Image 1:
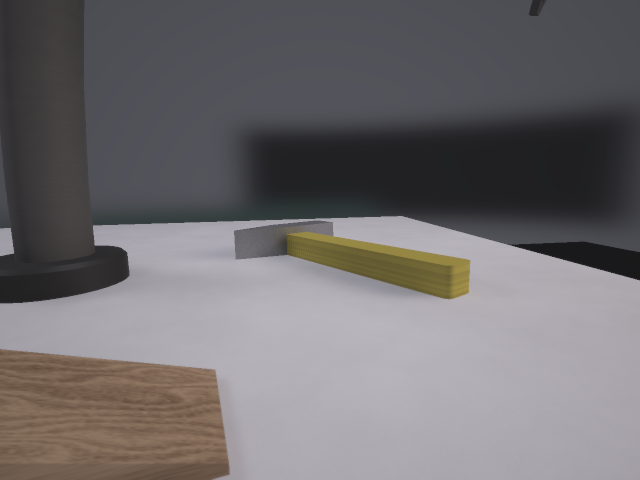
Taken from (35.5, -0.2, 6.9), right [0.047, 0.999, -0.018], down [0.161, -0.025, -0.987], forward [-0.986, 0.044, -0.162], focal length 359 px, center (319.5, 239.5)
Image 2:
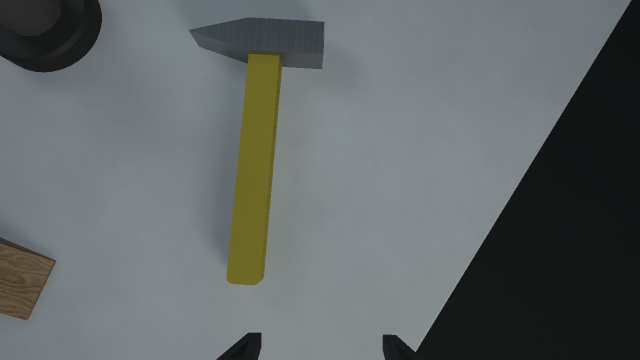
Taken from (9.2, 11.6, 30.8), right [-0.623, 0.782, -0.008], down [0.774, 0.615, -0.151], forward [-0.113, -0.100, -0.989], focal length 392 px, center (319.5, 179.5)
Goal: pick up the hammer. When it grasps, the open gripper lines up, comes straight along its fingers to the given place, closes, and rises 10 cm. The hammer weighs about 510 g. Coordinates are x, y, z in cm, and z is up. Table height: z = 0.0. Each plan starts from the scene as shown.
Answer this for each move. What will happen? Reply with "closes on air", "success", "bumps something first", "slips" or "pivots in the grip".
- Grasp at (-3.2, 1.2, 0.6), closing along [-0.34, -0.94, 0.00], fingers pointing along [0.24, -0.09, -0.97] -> slips
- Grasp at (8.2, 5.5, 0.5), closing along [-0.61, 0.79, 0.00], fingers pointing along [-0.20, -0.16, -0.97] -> bumps something first
